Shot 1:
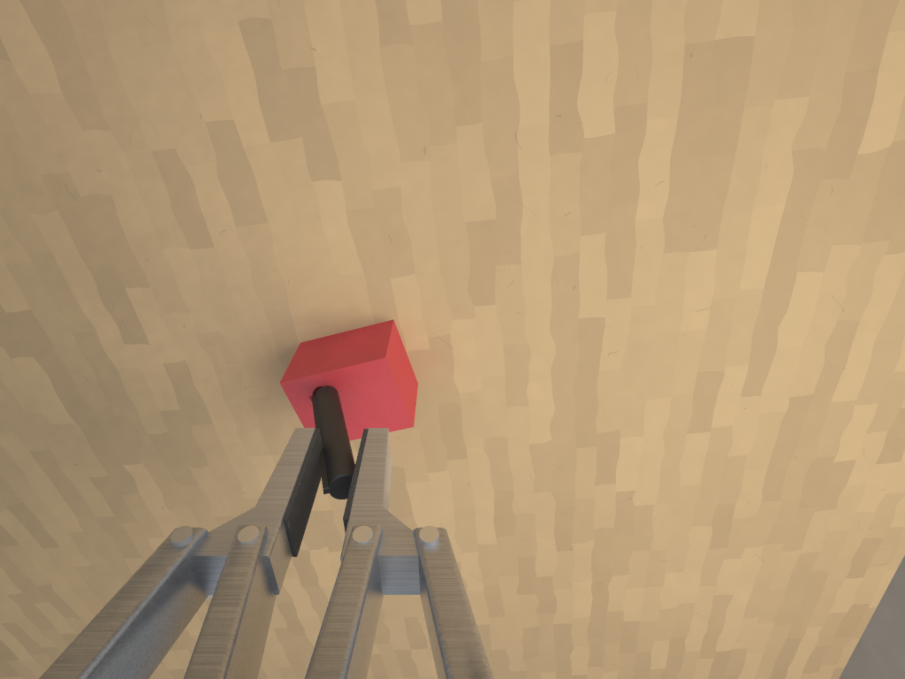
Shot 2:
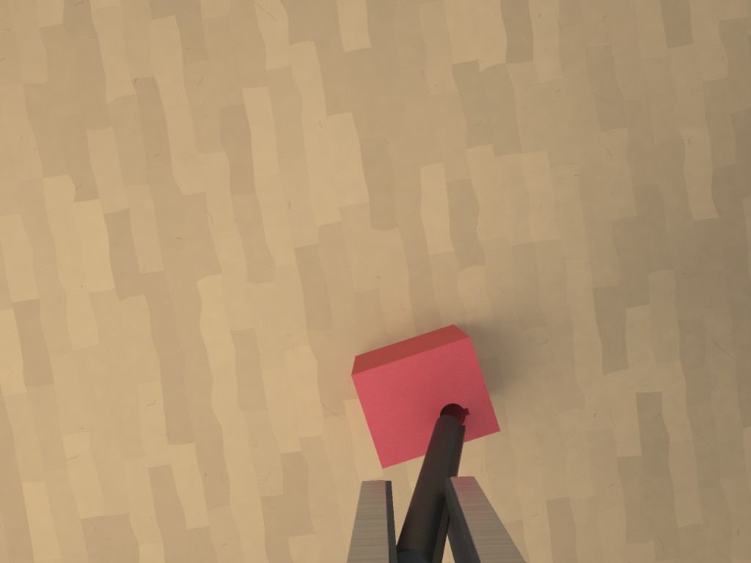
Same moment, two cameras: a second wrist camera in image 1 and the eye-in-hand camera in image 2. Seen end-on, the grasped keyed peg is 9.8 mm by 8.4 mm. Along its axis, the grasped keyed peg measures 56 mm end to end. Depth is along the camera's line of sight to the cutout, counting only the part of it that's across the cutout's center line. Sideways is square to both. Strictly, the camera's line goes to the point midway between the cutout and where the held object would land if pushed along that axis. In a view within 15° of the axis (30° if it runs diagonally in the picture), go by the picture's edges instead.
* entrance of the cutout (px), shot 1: [323, 395]
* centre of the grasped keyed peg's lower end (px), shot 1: [327, 395]
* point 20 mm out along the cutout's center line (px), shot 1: [311, 430]
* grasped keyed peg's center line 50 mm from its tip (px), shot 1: [341, 475]
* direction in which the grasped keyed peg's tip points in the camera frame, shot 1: [-0.31, -0.35, 0.88]
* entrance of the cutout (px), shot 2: [452, 416]
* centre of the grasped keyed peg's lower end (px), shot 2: [448, 426]
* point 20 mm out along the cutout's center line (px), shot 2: [465, 441]
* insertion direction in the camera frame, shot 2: [0.00, -0.04, 1.00]
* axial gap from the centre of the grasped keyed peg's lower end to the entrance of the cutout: 3 mm
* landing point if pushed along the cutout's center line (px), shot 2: [446, 422]
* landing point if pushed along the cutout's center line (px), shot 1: [328, 390]
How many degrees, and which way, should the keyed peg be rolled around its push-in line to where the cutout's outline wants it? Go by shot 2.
15.5° counterclockwise.
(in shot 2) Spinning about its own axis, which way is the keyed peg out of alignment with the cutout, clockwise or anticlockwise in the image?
It's out clockwise.
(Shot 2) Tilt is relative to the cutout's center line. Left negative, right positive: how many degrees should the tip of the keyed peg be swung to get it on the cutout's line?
-19.7°
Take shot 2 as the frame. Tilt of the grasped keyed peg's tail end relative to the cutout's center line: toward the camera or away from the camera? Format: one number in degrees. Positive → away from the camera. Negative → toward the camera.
0.5
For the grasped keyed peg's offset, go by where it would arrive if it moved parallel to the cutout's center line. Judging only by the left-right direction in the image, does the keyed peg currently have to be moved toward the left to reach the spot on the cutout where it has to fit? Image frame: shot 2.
No
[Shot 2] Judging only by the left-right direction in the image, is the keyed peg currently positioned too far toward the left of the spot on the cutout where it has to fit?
Yes
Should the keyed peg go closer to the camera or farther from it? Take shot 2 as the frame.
Closer
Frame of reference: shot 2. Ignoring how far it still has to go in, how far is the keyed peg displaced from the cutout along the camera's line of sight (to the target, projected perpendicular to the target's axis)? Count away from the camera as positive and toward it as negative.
+1 mm
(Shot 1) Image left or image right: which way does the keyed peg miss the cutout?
Image right
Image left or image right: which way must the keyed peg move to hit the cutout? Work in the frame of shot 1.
Image left
